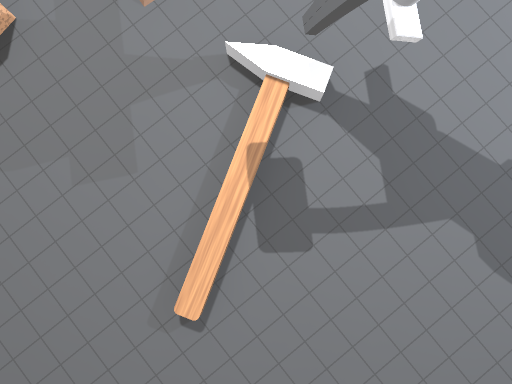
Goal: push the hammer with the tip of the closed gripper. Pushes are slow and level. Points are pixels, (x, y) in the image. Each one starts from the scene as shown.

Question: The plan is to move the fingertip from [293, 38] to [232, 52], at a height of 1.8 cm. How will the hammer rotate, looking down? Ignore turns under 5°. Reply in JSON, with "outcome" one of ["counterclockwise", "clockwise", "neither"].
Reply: {"outcome": "counterclockwise"}

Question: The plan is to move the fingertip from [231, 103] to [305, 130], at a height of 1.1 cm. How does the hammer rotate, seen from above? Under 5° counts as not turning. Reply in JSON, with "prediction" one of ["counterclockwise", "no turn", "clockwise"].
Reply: {"prediction": "counterclockwise"}

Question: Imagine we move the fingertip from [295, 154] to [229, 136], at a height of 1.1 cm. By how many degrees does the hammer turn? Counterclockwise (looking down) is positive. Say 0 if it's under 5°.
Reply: -29

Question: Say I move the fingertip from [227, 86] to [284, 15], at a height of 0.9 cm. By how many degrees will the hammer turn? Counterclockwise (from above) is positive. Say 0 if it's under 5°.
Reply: -59

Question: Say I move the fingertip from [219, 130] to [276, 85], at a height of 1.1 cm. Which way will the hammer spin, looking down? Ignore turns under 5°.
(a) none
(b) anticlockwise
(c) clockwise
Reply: b

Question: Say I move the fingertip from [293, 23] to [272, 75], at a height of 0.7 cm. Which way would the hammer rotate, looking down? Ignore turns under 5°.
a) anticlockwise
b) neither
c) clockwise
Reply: a

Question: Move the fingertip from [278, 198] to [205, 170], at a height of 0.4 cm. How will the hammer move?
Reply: It slides, and turns clockwise by about 25° (seen from above).

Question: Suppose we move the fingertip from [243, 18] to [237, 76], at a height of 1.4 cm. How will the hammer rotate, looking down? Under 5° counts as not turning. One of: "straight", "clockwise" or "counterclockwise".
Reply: counterclockwise

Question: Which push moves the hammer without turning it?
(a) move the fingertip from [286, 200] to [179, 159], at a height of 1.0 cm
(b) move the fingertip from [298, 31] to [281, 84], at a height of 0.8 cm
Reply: (b)
